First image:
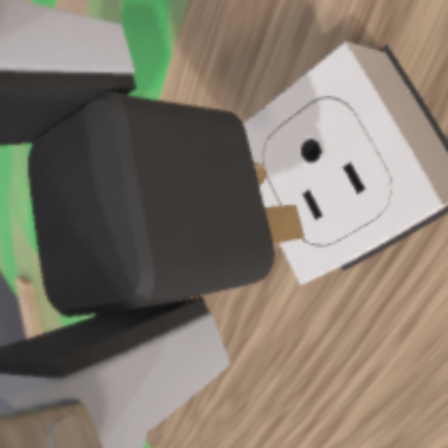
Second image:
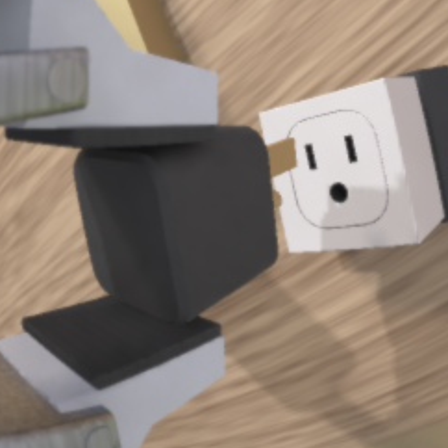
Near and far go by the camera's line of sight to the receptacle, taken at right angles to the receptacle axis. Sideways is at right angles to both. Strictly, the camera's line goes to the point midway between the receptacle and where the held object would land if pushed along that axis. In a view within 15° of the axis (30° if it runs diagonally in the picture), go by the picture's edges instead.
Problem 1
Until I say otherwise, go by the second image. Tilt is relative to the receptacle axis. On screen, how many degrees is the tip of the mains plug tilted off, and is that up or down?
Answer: 4.5°, up
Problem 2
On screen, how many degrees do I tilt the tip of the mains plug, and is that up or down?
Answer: 4.5°, down
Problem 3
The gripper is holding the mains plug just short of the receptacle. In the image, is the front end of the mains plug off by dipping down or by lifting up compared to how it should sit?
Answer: up
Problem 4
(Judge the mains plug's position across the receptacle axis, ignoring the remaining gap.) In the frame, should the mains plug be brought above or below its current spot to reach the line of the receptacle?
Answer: Below
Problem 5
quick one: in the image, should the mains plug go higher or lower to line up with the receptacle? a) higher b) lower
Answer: b
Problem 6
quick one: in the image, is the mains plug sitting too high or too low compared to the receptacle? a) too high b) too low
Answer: a
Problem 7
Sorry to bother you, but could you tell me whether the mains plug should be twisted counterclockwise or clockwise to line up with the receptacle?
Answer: Counterclockwise
